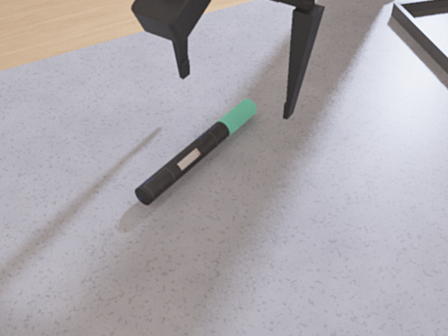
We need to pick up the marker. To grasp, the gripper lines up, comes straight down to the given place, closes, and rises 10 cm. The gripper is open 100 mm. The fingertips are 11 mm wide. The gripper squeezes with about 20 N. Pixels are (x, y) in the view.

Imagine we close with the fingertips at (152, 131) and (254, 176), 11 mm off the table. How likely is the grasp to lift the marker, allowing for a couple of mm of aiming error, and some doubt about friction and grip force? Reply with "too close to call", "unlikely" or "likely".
too close to call
